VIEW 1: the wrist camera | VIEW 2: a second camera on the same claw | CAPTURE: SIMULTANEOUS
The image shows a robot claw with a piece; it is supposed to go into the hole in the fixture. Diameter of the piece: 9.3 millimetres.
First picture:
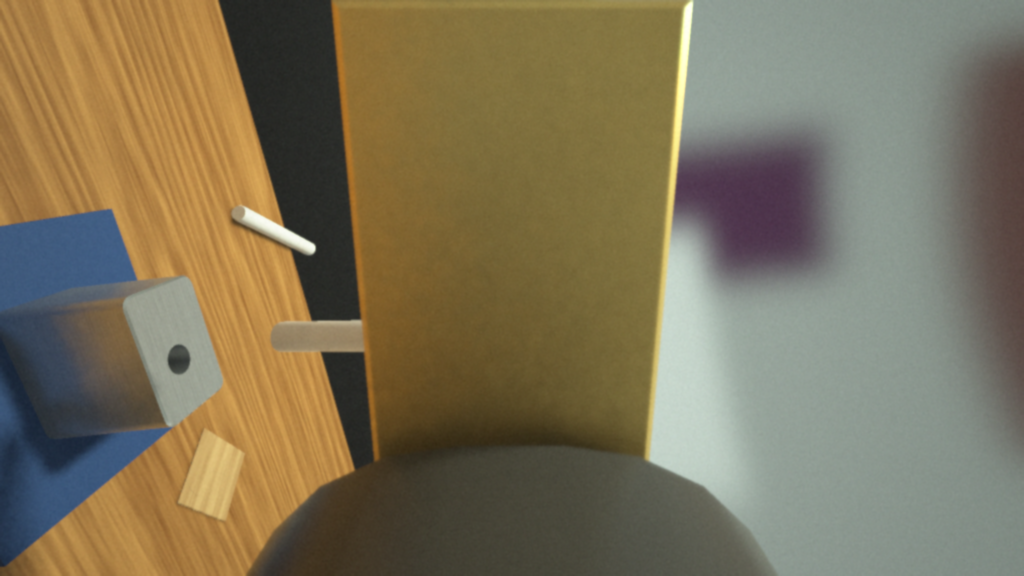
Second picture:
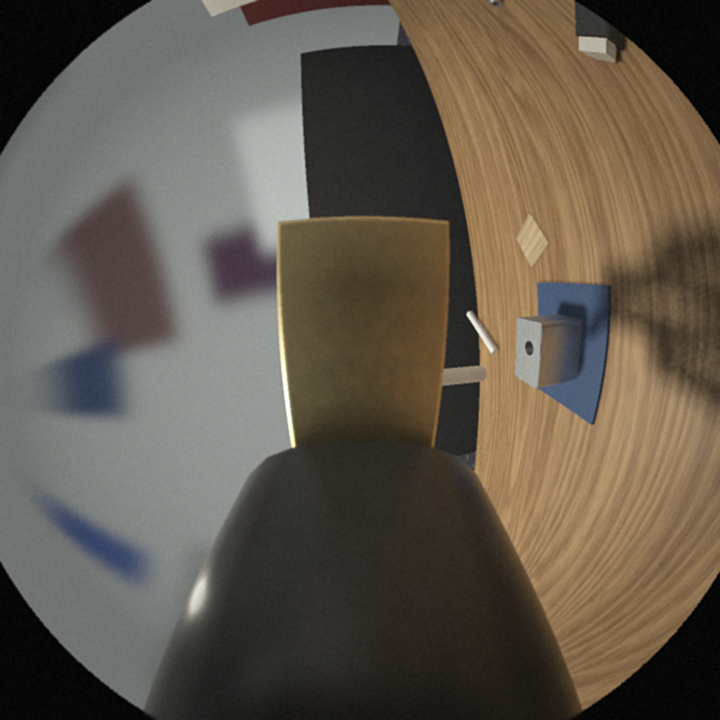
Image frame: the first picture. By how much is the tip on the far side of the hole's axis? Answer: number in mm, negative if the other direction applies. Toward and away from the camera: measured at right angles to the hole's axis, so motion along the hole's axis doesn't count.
-13.9
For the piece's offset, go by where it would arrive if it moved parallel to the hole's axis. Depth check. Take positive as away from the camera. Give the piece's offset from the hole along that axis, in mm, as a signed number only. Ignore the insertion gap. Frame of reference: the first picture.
-13.9
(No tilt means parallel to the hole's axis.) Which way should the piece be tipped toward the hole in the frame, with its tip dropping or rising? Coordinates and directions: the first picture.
dropping
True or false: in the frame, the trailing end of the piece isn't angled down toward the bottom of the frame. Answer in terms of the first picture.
False
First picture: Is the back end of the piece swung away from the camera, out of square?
No
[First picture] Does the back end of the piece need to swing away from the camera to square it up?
Yes
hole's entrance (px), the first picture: (179, 359)
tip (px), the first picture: (278, 336)
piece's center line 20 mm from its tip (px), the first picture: (341, 336)
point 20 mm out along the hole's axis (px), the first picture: (236, 353)
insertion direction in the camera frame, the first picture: [-0.99, 0.11, 0.04]
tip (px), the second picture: (483, 373)
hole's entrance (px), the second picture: (529, 348)
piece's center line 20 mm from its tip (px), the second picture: (453, 376)
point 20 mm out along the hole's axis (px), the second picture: (505, 351)
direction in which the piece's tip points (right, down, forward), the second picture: [1.00, -0.06, 0.06]
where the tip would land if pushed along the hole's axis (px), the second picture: (538, 364)
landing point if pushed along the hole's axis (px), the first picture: (145, 351)
